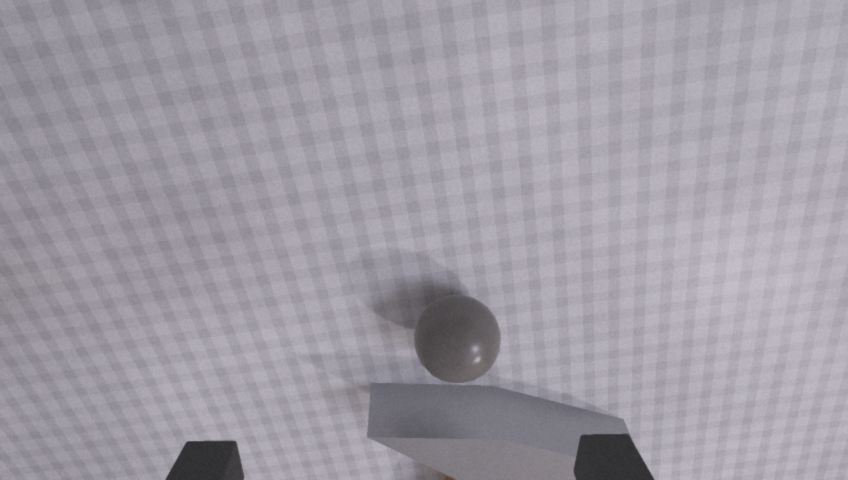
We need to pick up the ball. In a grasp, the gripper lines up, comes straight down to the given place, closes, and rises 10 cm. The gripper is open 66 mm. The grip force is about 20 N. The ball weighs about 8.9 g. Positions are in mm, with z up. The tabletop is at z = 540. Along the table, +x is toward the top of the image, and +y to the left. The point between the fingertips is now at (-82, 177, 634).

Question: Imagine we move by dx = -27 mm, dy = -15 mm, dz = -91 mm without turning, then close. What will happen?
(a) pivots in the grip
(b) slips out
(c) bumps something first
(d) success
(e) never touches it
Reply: d
